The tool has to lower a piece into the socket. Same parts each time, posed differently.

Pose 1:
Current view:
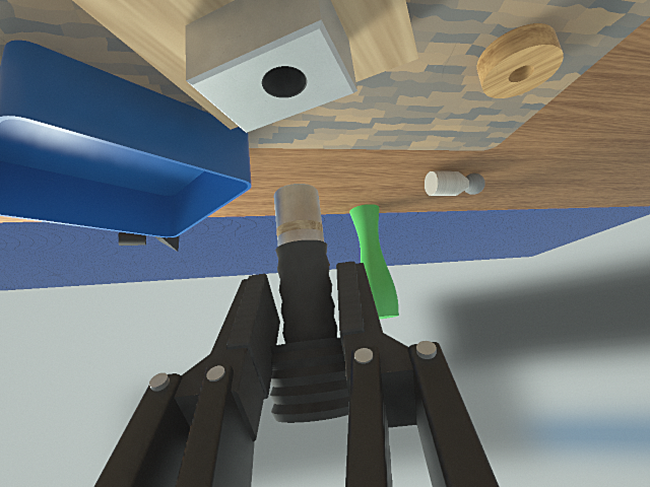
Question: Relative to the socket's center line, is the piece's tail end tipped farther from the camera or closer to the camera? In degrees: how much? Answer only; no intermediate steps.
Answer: 0.0°
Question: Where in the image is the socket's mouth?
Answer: [284, 82]

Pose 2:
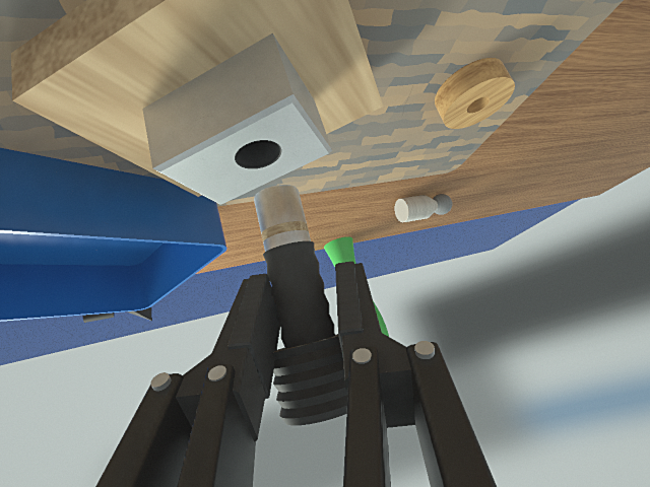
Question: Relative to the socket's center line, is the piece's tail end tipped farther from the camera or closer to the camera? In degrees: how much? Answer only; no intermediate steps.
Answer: 6.7° farther
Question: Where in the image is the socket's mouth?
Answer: [258, 155]

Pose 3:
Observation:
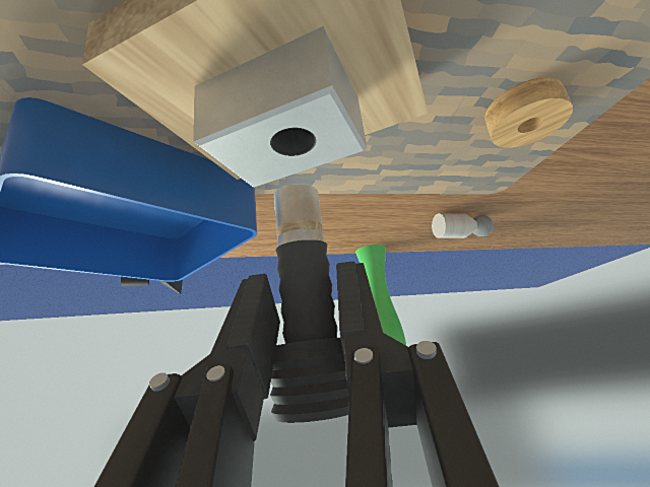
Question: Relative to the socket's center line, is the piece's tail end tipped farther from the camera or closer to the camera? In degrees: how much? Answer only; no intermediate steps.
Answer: 4.5° farther
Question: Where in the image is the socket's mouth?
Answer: [293, 142]
